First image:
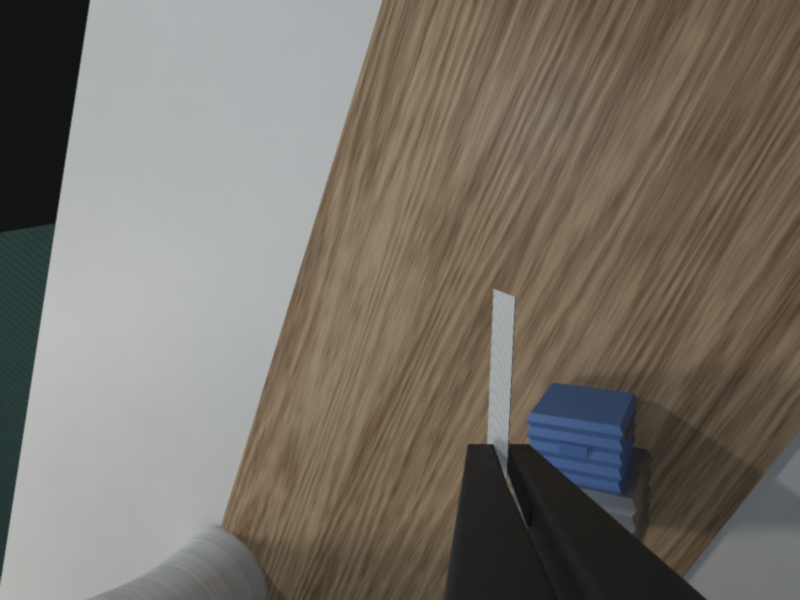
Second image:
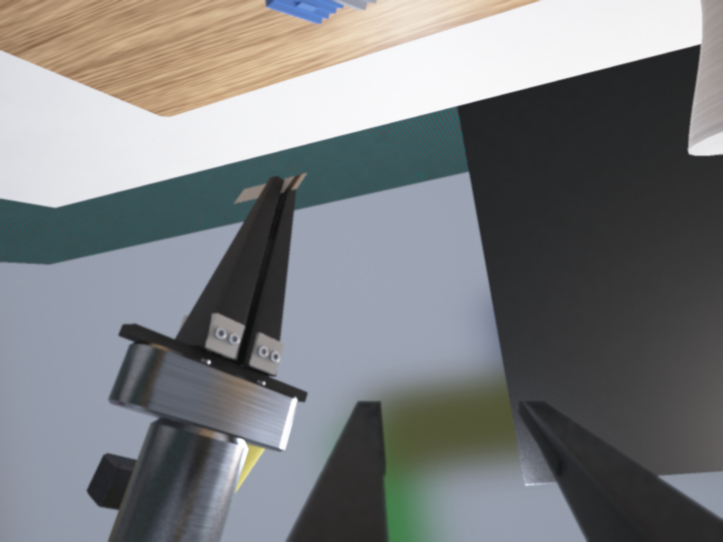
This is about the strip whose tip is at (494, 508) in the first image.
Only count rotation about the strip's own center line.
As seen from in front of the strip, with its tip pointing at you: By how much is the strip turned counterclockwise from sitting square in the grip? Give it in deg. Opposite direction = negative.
-16
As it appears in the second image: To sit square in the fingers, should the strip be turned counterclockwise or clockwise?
counterclockwise
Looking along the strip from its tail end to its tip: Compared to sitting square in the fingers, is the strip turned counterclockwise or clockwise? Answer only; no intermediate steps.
counterclockwise
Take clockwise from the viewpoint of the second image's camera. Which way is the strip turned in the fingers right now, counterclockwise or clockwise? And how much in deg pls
16° clockwise
